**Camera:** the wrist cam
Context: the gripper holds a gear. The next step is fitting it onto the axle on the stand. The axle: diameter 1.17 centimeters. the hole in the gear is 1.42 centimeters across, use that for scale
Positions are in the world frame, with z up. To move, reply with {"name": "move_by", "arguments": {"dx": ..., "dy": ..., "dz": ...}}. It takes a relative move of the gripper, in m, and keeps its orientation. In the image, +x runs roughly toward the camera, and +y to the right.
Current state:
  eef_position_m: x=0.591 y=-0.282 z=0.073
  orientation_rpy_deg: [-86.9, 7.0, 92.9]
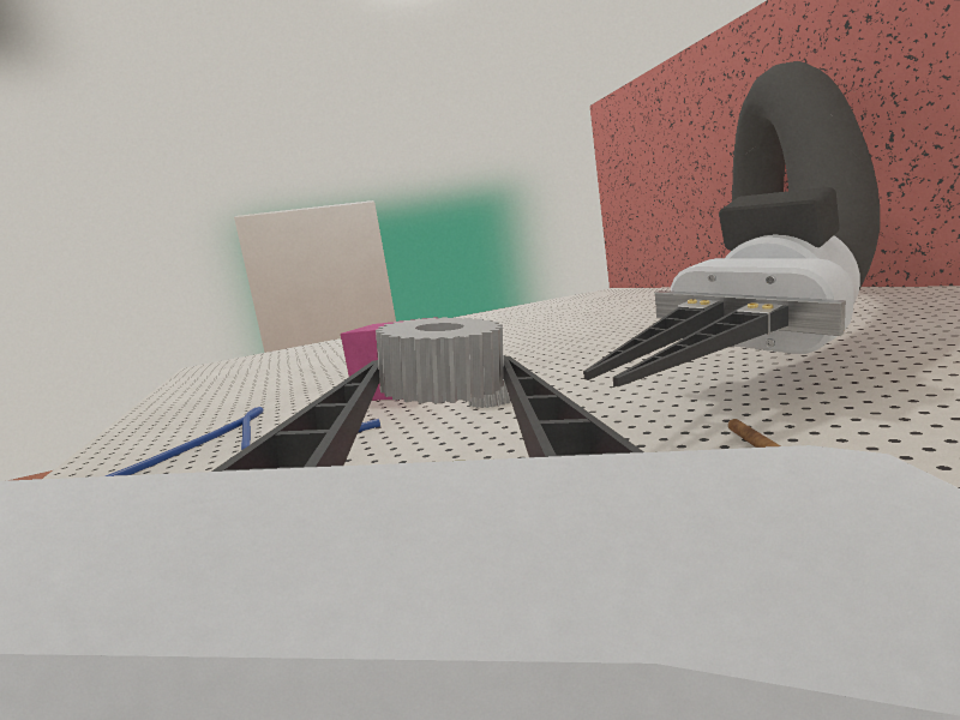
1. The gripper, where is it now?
x=0.591 y=-0.282 z=0.073
